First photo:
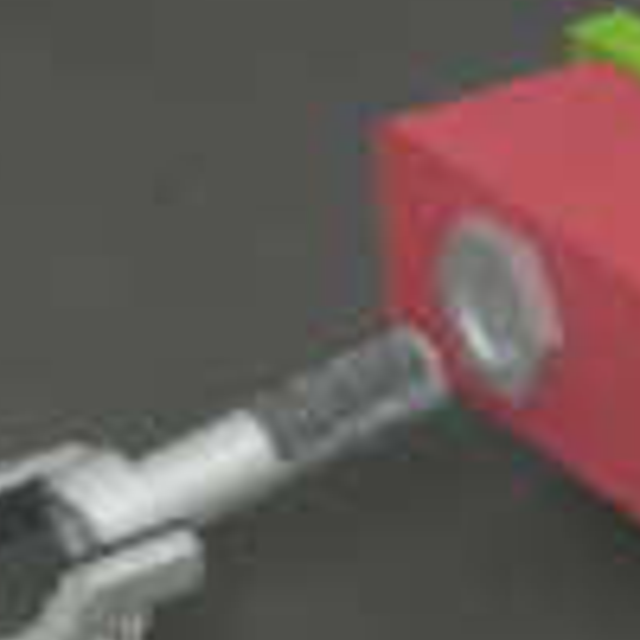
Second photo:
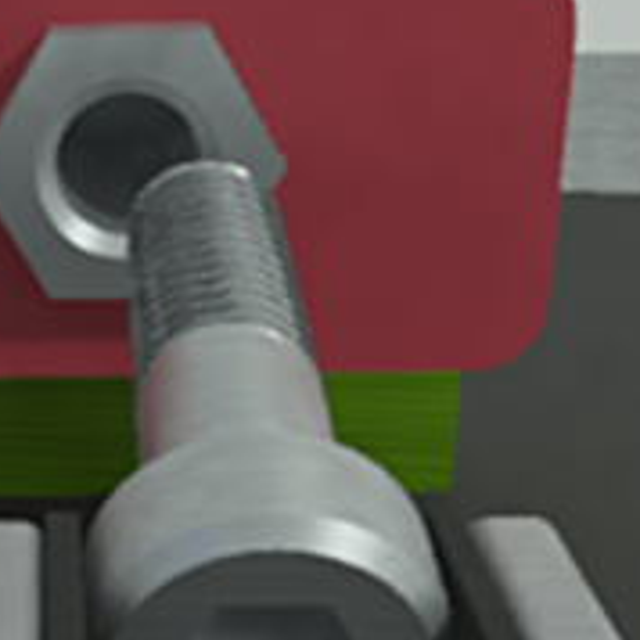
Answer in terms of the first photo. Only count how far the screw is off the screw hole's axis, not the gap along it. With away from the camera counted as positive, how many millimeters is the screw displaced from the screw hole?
-4.6 mm

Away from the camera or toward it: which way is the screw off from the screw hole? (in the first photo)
toward

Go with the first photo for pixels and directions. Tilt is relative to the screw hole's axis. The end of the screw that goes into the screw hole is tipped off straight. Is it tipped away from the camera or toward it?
toward

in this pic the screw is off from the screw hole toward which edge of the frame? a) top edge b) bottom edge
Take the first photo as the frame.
b

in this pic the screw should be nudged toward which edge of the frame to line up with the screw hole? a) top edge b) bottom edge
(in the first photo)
a

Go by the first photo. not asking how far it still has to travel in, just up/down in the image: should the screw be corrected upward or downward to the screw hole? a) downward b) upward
b

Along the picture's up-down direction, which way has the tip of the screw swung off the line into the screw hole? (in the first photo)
Upward

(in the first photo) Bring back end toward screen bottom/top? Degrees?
Toward screen top, 6.6°

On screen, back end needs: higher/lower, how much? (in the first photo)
Higher, 6.6°
